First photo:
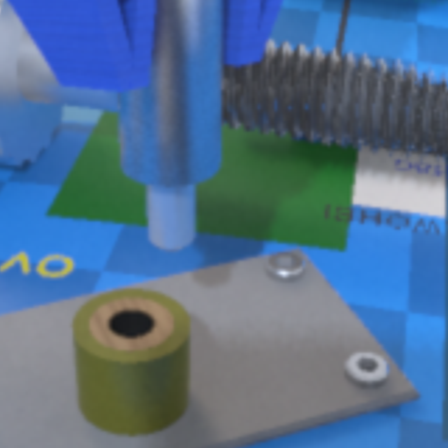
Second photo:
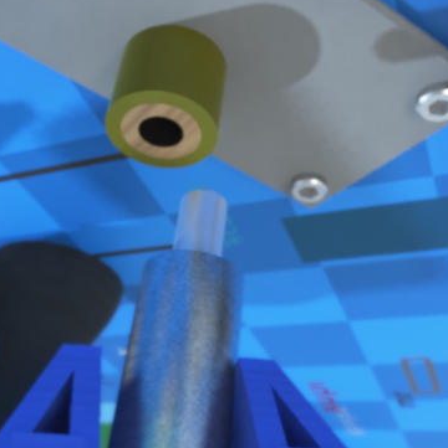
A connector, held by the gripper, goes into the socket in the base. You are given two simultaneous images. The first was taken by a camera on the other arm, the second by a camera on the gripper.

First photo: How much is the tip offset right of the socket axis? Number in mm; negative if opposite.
5

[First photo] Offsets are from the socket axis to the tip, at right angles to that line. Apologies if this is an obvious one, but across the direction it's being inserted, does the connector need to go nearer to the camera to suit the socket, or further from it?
nearer
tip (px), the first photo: (171, 241)
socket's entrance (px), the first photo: (131, 323)
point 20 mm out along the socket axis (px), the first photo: (127, 181)
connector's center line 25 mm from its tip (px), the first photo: (169, 49)
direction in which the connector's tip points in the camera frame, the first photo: [0.03, 0.70, 0.71]
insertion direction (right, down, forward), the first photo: [0.02, 0.70, 0.72]
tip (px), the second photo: (204, 199)
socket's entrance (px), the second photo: (160, 132)
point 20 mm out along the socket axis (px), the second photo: (133, 266)
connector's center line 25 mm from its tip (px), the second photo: (175, 400)
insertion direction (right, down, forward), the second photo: [0.15, -0.81, 0.57]
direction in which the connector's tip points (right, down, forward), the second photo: [0.16, -0.80, 0.58]
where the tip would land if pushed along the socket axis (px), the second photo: (212, 143)
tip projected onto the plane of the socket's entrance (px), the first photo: (171, 300)

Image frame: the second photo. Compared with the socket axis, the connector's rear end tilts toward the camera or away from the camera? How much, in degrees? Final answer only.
0 degrees
